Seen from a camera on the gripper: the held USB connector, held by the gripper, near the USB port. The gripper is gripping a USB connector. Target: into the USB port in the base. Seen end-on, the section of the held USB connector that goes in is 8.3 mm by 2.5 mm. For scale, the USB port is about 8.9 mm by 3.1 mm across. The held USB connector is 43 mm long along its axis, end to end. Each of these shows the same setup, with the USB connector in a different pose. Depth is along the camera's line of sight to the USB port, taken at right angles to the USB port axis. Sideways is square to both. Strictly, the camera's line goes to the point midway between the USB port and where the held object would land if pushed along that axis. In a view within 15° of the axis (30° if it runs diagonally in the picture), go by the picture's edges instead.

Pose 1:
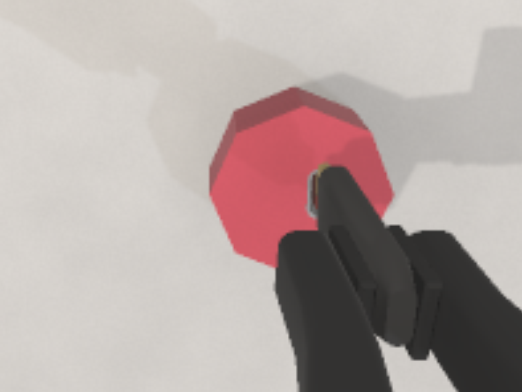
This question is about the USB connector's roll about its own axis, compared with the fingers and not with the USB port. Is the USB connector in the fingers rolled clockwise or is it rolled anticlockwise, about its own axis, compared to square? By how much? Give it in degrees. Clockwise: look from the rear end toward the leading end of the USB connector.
Anticlockwise, 3.4°

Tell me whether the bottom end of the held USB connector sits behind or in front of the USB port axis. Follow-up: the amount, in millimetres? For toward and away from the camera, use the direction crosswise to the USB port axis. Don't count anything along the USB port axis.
In front, 3 mm

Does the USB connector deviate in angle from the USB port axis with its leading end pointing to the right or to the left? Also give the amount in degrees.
Left, 2.9°

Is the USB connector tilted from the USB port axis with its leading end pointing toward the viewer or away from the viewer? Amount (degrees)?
Toward, 6.5°
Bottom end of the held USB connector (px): [323, 182]
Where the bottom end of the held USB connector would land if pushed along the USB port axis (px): [320, 177]
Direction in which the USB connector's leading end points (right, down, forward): [0.00, -0.41, 0.91]

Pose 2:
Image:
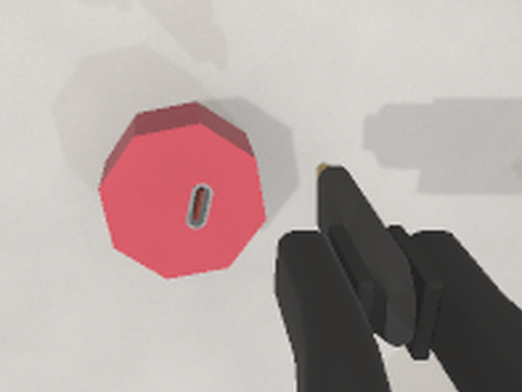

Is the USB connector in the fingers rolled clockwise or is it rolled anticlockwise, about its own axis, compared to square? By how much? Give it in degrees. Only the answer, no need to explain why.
Anticlockwise, 5.3°

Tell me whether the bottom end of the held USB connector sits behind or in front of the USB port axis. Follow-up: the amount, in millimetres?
In front, 1 mm

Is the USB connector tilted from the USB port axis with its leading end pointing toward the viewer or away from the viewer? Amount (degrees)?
Toward, 3.9°
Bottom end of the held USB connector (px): [323, 182]
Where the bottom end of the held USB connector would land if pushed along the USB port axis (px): [312, 165]
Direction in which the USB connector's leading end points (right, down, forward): [0.00, -0.41, 0.91]
